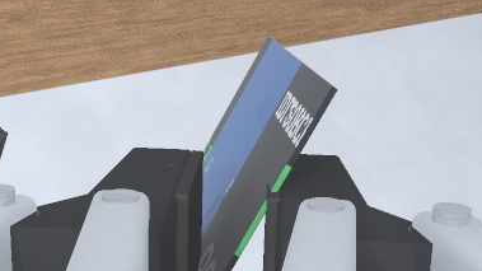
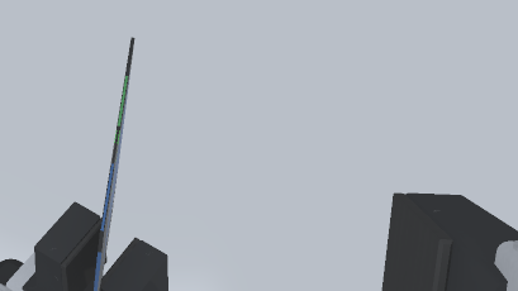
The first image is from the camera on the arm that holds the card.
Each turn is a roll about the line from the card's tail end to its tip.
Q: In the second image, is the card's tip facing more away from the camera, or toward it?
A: toward

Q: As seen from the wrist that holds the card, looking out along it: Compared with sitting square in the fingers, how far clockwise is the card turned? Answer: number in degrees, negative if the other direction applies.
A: 27.6

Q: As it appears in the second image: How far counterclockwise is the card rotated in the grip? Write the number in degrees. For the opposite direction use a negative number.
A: 27.6
